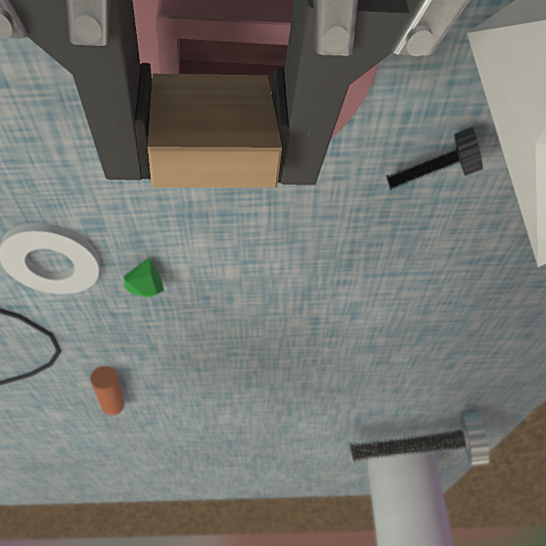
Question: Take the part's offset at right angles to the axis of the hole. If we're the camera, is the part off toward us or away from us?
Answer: toward us
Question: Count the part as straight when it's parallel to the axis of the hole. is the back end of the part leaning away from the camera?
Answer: no
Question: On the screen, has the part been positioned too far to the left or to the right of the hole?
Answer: It has been positioned too far to the left.
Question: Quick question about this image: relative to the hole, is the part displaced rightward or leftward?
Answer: It's displaced leftward.
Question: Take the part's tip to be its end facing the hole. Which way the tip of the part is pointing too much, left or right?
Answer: It points too much to the left.
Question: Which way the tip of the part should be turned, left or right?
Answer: It should be turned to the right.
